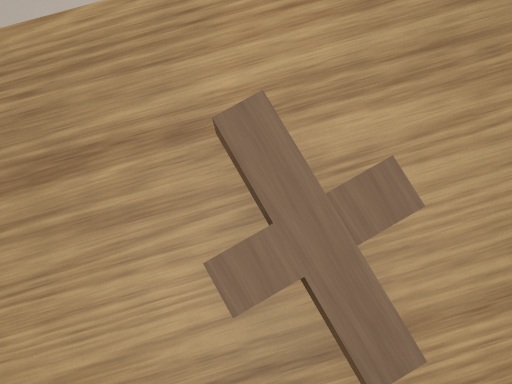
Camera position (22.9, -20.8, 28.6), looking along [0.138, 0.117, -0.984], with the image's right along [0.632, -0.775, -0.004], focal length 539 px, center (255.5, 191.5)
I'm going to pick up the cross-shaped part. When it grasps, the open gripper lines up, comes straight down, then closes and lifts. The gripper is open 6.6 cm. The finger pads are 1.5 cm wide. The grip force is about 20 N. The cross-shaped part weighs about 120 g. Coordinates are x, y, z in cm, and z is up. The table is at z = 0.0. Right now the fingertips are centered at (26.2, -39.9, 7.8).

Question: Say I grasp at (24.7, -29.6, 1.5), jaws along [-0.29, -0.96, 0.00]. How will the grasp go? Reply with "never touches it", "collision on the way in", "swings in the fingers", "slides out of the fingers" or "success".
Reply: collision on the way in

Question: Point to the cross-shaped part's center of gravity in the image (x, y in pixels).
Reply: (312, 237)
